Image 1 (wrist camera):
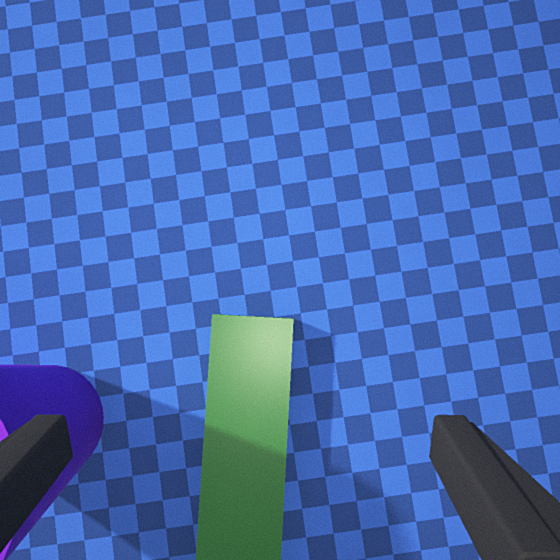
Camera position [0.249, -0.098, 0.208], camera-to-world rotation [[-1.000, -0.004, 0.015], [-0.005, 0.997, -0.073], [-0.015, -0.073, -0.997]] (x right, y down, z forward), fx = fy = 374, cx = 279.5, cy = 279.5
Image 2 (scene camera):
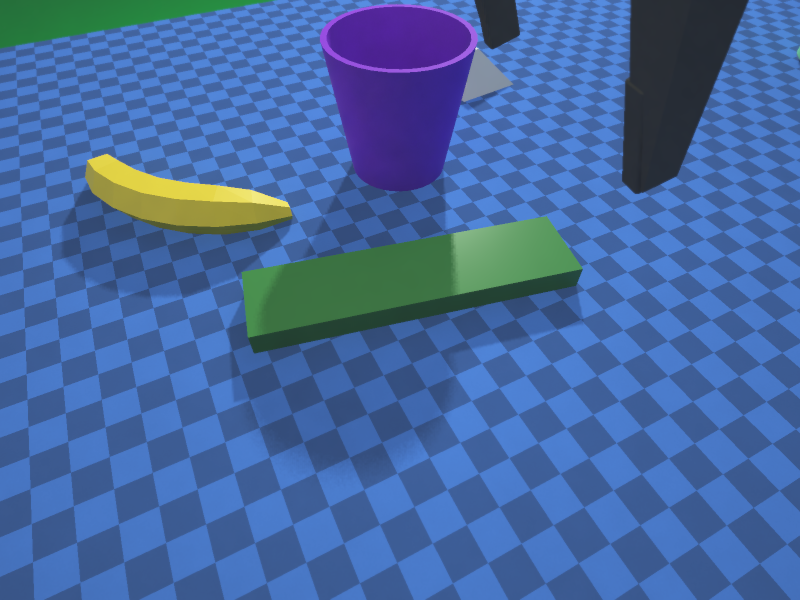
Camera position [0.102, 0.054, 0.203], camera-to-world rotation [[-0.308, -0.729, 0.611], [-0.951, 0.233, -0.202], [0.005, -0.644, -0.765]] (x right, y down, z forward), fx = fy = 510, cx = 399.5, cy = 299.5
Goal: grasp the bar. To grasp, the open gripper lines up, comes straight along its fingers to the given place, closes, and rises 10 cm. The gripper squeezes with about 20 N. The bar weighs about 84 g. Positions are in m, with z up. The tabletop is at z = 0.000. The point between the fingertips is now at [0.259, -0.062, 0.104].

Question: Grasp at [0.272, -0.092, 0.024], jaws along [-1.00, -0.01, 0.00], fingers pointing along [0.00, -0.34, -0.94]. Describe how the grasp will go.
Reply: The fingers miss it, and close on air.
